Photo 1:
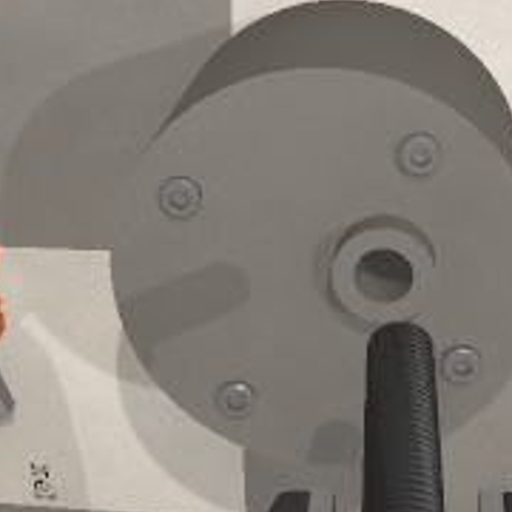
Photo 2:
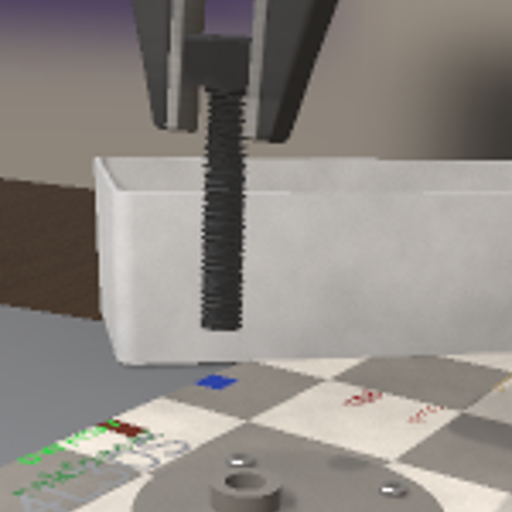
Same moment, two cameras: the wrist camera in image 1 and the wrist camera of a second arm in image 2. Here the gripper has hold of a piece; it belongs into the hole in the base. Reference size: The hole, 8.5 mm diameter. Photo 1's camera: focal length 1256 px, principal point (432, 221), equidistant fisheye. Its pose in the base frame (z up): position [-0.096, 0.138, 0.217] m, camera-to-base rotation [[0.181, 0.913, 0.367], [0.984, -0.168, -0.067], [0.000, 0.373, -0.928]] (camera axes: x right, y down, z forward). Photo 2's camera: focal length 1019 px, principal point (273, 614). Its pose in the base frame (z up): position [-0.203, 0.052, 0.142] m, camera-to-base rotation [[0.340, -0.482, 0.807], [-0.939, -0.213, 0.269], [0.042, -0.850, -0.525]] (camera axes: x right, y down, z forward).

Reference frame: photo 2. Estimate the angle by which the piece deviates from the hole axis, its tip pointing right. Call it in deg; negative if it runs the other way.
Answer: 0
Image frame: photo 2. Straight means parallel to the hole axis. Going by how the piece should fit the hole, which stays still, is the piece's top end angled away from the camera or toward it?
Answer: The top end is angled 4 degrees away from the camera.
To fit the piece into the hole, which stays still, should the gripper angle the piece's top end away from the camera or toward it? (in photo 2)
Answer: Angle the top end 4 degrees toward the camera.
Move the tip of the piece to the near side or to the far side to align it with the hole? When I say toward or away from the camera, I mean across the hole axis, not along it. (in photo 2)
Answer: Far side
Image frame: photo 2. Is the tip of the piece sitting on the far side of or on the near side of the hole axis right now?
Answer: Near side
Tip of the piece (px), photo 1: (400, 348)
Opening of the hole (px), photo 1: (383, 276)
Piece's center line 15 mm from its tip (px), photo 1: (401, 422)
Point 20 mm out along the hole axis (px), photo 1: (377, 341)
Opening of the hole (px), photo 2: (245, 481)
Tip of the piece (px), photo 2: (221, 327)
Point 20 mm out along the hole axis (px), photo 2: (248, 385)
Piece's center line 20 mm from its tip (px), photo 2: (223, 210)
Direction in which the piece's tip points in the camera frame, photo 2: [-0.05, 0.88, 0.46]
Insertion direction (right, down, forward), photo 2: [-0.04, 0.85, 0.53]
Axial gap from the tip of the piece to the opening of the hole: 31.9 mm
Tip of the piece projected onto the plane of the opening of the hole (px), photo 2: (218, 486)
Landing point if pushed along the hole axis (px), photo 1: (405, 241)
